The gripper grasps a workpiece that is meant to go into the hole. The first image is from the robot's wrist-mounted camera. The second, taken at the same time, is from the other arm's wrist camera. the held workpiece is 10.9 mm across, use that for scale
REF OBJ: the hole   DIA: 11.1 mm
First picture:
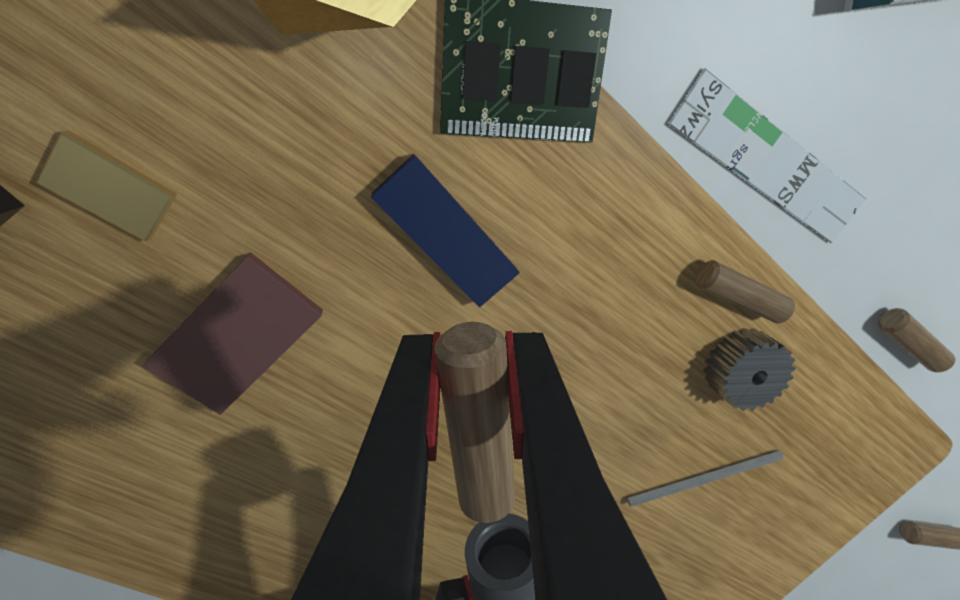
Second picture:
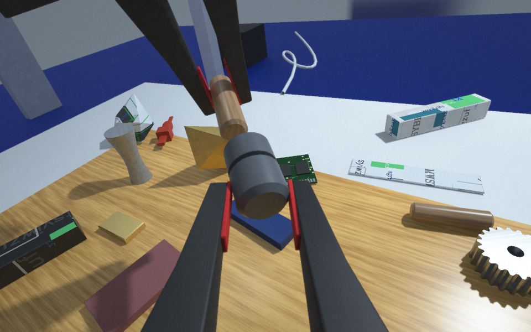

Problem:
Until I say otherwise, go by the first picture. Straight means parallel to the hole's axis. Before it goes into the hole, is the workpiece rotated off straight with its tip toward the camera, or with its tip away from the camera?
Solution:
It's rotated with its tip toward the camera.
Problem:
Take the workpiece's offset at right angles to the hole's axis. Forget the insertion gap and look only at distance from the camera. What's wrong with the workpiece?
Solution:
Too far from the camera.
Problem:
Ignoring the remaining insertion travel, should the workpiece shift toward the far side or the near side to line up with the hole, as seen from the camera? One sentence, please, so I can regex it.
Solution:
It should shift toward the near side.
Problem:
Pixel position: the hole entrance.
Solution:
(503, 549)
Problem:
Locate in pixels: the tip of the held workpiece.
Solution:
(487, 501)
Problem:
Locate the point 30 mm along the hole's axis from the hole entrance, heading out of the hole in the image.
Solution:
(494, 456)
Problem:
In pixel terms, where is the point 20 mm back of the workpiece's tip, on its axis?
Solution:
(479, 428)
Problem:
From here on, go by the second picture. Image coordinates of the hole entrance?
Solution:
(246, 150)
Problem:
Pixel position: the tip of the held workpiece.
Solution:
(234, 132)
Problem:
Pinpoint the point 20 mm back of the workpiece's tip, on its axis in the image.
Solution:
(226, 105)
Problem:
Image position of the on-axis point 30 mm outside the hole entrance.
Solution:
(230, 103)
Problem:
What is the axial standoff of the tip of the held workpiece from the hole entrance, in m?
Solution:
0.014
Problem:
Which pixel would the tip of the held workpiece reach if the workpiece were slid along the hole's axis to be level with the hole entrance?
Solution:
(242, 157)
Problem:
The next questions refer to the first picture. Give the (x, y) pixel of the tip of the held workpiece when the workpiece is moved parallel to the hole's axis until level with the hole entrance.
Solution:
(492, 540)
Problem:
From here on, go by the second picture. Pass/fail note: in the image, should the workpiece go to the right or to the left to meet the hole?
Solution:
To the right
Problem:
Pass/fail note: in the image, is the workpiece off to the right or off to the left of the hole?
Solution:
Off to the left
